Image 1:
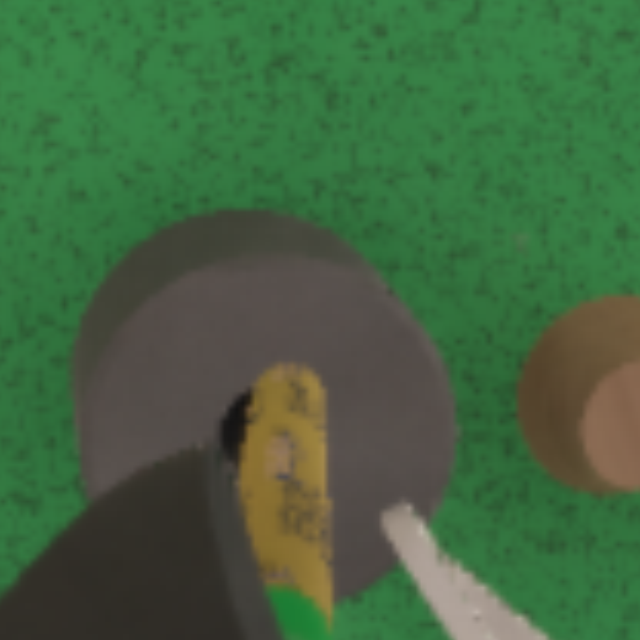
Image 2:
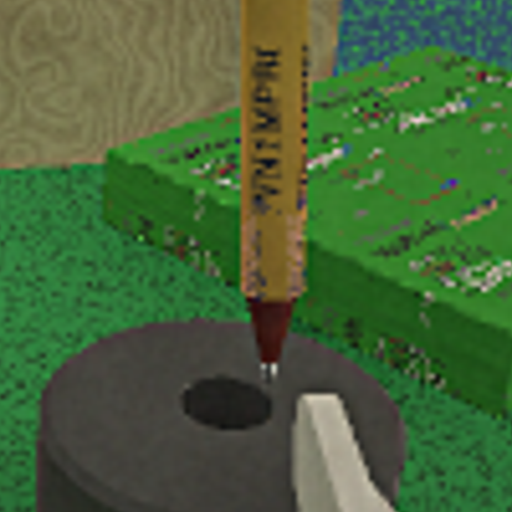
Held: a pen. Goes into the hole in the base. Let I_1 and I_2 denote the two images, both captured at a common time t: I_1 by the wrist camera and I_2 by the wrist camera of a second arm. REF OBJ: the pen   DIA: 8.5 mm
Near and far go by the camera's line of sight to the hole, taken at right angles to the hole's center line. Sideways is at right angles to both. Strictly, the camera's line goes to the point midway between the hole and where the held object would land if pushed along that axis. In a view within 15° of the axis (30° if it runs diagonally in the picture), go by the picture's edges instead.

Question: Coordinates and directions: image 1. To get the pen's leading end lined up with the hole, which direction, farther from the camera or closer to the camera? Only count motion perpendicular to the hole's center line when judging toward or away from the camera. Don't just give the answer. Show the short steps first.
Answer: Image 1: leading end at (289, 380), hole at (267, 434)
Image 2: leading end at (269, 383), hole at (227, 401)
Let g be the gap along the axis, d the offset away from image 1's camera, and s the offset to the right in image 1
s ≈ 5.4 mm
In image 1 it looks -5.1 mm out along the axis: 0.32 g + 0.95 d - 0.03 s = -5.1
In image 2 it looks 3.1 mm out along the axis: 0.83 g - 0.56 d = 3.1
Solving: g = 0.2 mm, d = -5.3 mm
=> Farther
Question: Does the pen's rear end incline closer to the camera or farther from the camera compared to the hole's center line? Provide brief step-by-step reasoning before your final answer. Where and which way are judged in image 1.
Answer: If it were straight, the pen would be seen about 17° from end-on
It's seen about 9° from end-on
Its rear end leans 17 - 9 = 8° closer to the camera, so its leading end points farther from the camera
=> Closer
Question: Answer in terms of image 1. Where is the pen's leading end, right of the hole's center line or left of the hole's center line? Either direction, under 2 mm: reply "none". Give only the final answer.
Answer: Right
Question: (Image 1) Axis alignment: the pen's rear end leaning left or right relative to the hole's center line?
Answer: Left
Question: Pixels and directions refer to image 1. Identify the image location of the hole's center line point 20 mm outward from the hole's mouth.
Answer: (289, 483)
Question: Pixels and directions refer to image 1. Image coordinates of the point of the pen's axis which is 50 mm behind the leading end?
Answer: (284, 461)
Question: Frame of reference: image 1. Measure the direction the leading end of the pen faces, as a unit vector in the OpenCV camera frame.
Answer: [0.08, -0.24, 0.97]
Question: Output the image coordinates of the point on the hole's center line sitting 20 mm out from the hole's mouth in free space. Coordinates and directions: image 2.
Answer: (242, 268)
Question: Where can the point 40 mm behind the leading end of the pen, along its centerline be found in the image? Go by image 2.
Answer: (275, 89)
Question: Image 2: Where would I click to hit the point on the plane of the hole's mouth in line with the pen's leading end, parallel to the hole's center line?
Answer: (268, 384)
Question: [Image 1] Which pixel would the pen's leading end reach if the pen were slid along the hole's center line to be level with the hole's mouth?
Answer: (289, 380)
